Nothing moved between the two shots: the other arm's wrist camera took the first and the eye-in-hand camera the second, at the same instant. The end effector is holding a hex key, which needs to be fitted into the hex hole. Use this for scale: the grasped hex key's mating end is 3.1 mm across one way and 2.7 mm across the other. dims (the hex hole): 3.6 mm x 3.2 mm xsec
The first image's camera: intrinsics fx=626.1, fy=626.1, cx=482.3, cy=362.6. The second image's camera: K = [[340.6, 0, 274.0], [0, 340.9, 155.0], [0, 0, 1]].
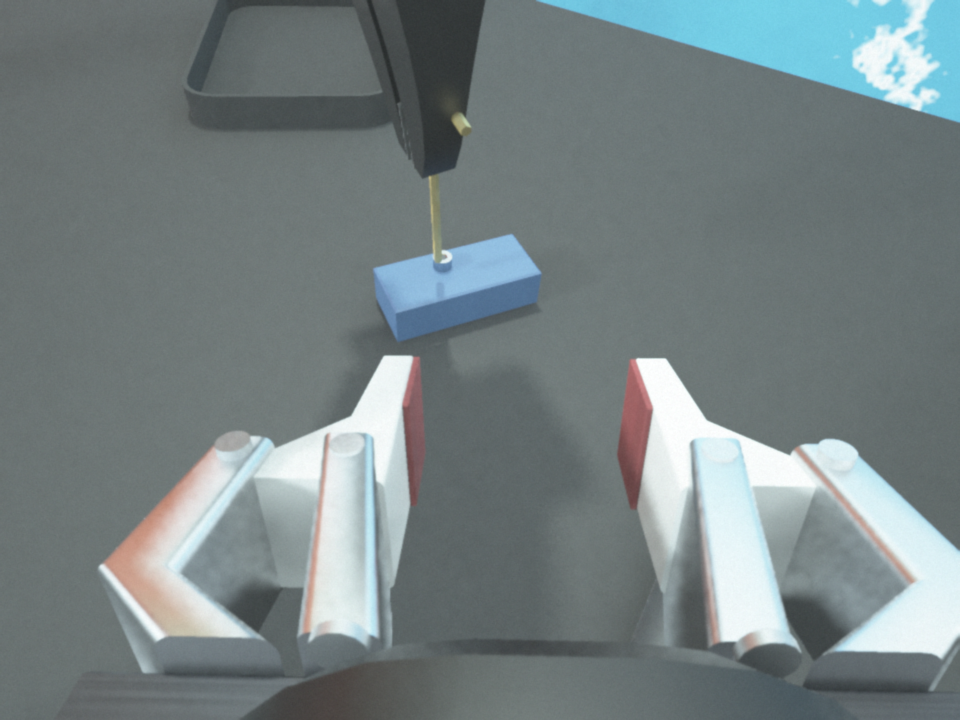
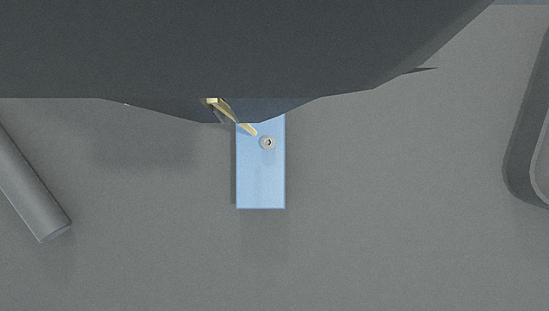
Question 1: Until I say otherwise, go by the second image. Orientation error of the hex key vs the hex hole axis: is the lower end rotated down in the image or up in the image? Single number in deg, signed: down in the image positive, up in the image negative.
4
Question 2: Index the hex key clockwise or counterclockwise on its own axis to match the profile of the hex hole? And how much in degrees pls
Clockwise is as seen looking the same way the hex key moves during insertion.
Hard to tell from this view: probably between 16 degrees clockwise and 23 degrees counterclockwise. I'd look again from closer, or from another side.
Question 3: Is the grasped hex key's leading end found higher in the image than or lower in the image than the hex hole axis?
Higher
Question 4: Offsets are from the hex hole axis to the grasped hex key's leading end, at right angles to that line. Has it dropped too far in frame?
No
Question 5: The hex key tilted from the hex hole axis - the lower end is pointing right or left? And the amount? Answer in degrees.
6 degrees right
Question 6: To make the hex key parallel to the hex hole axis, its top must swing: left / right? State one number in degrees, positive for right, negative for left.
6
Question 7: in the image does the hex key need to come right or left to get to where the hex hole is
right
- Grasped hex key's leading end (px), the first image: x=438, y=260
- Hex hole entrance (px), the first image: x=442, y=256
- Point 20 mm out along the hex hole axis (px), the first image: x=442, y=213
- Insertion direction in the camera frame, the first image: [-0.05, 0.64, 0.76]
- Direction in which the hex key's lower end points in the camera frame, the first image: [-0.03, 0.55, 0.84]
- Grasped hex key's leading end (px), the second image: x=254, y=133
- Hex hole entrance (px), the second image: x=267, y=142
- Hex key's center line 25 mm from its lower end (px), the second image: x=245, y=125
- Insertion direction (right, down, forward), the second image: [0.00, -0.01, 1.00]
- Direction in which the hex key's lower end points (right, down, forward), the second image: [0.10, 0.07, 0.99]
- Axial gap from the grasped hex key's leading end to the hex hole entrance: 4.5 mm
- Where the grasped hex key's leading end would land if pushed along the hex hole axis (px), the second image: x=255, y=133
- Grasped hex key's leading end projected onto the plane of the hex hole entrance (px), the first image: x=438, y=270
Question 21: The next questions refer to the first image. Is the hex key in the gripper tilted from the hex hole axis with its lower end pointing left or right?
Right
